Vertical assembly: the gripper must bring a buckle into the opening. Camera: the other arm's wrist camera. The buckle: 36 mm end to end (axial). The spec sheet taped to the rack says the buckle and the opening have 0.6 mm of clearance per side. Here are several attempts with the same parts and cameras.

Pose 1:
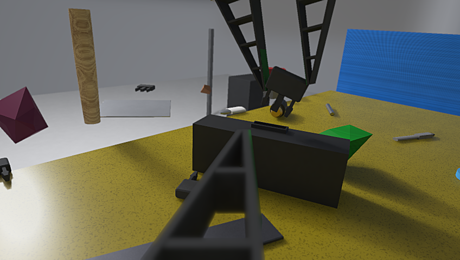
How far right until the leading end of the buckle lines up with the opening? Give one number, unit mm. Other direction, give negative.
-2

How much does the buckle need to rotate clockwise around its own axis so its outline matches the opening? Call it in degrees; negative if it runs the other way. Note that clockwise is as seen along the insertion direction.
5

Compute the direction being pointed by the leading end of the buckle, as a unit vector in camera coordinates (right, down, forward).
[-0.30, 0.76, 0.57]

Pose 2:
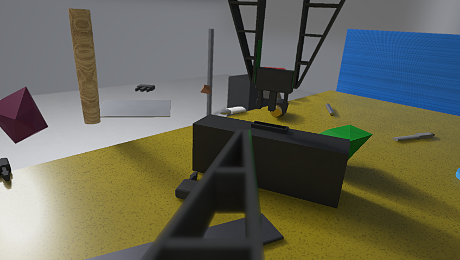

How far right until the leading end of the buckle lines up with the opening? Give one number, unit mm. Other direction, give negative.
0

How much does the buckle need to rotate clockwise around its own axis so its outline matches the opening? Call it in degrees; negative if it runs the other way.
0

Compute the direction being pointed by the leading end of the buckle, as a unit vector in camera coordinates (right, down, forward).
[-0.05, 0.94, 0.35]
